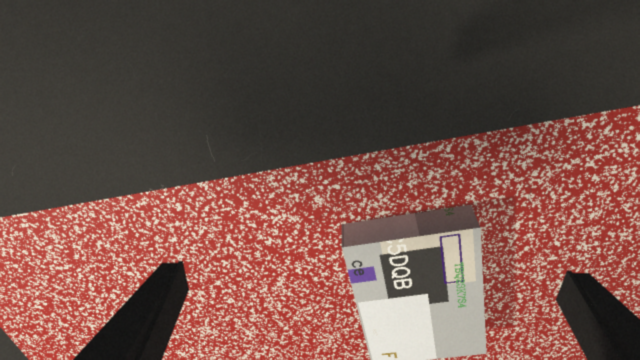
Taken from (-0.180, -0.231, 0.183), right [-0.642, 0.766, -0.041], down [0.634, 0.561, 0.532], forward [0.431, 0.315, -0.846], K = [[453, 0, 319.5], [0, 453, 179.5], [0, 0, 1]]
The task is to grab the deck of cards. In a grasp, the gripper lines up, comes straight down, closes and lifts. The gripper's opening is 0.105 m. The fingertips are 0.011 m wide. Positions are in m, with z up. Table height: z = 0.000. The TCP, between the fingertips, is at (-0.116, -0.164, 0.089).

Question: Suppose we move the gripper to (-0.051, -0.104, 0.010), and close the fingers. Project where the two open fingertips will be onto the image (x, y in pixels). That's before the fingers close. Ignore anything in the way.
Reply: (263, 290) and (460, 296)

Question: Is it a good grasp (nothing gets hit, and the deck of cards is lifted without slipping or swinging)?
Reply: No

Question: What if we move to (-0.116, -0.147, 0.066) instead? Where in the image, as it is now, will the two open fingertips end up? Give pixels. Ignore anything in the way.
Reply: (250, 252) and (564, 260)

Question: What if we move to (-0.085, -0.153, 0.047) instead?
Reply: (200, 256) and (464, 262)

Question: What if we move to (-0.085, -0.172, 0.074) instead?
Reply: (130, 281) and (444, 289)
